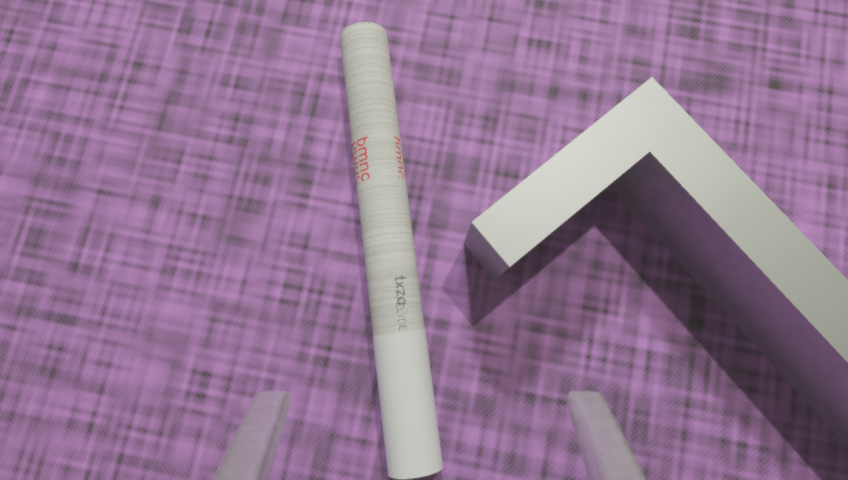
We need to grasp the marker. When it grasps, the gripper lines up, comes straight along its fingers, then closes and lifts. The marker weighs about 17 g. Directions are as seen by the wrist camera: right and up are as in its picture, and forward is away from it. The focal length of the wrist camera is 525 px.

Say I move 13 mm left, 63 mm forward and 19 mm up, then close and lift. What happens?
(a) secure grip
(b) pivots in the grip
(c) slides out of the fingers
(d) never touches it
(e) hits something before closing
a

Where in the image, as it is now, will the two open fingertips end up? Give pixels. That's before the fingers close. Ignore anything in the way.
(301, 278) and (472, 278)

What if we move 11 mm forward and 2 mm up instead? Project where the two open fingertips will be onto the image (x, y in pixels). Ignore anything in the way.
(302, 373) and (551, 373)

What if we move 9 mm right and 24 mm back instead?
(310, 446) and (671, 446)

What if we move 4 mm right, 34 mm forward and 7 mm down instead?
(338, 384) and (545, 384)

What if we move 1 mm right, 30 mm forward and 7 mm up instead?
(325, 333) and (539, 333)

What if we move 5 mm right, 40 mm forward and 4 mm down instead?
(345, 367) and (544, 367)

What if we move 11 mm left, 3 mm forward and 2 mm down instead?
(241, 401) and (509, 401)
